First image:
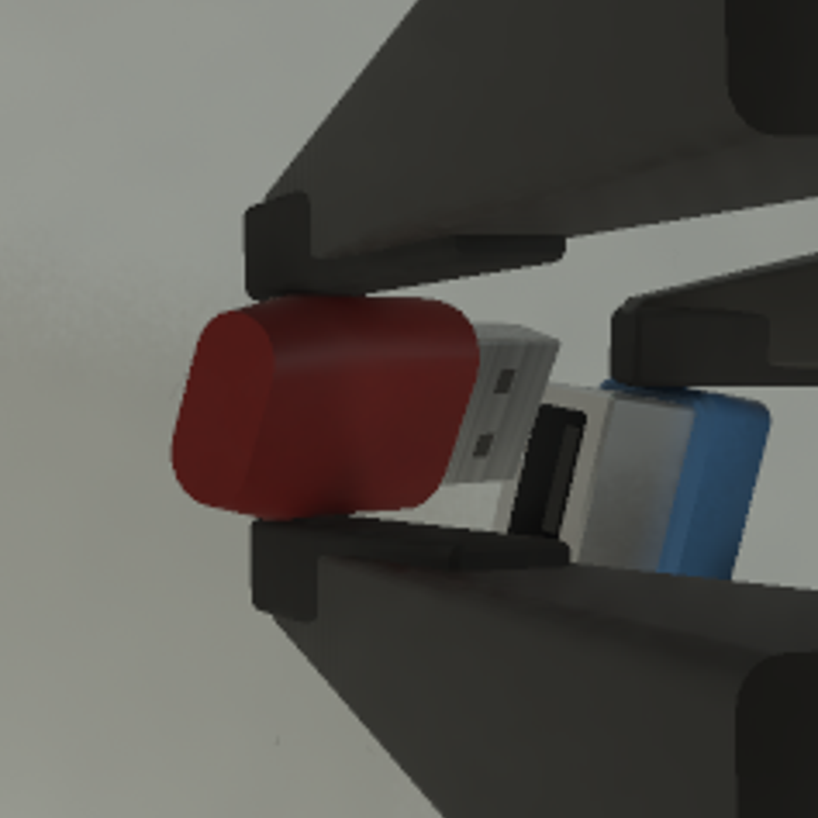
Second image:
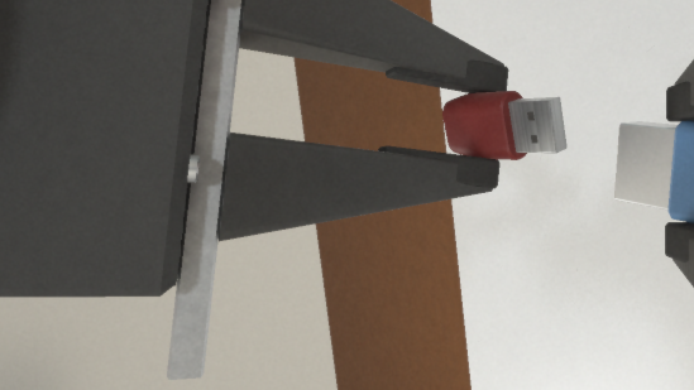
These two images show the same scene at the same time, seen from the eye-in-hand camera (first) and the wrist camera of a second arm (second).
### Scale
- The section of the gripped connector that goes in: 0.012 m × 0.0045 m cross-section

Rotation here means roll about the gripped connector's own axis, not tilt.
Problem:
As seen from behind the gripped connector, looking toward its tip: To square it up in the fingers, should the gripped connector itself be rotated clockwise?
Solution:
No
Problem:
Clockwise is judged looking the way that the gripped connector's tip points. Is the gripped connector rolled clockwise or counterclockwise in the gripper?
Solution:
Clockwise
